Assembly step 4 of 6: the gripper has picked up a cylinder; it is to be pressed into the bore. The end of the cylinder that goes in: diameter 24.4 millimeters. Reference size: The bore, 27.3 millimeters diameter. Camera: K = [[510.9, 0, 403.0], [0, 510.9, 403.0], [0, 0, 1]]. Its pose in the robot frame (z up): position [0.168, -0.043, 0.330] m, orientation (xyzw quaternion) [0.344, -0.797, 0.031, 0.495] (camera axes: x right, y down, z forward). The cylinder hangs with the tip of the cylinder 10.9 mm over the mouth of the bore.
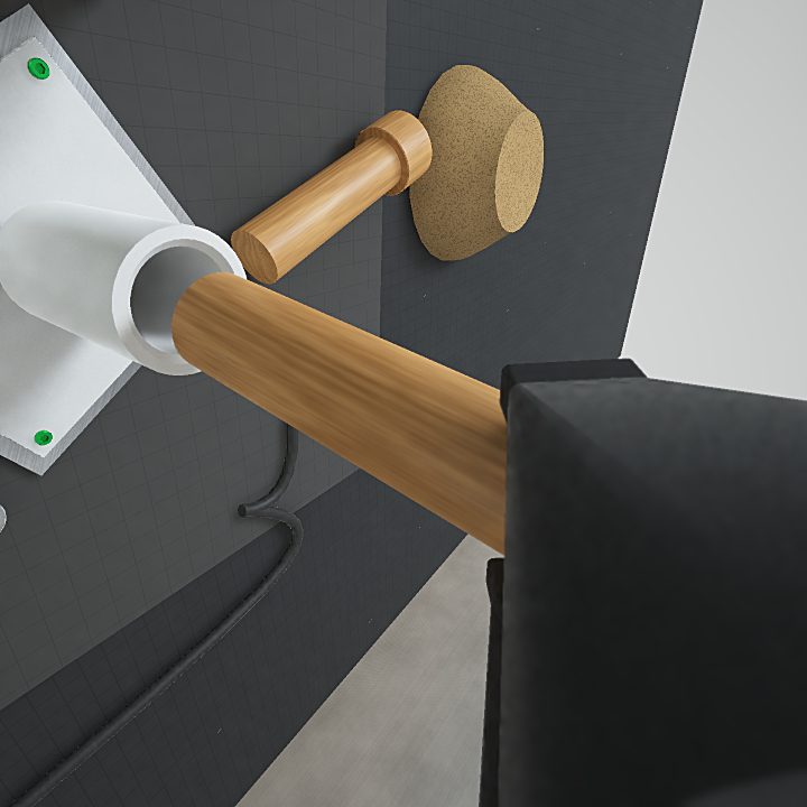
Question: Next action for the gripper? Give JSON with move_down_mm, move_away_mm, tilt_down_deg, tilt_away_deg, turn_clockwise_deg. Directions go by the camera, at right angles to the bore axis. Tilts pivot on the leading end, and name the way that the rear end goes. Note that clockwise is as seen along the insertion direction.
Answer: {"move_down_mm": -2.0, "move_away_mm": -1.6, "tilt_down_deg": -6, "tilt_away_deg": -2, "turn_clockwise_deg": 0}
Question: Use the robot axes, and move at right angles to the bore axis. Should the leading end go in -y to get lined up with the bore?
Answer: yes
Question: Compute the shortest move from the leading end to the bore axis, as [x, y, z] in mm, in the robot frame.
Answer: [2.4, -1.0, 0.0]
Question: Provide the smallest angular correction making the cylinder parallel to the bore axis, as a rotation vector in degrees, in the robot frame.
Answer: [5, 4, 0]
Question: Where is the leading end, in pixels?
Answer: (218, 321)
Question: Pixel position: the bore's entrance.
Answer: (188, 303)
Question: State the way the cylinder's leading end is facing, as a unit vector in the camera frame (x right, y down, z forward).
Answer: [-0.79, -0.40, 0.48]
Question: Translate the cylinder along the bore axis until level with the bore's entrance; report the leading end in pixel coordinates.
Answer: (191, 312)
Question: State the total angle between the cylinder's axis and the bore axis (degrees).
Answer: 6
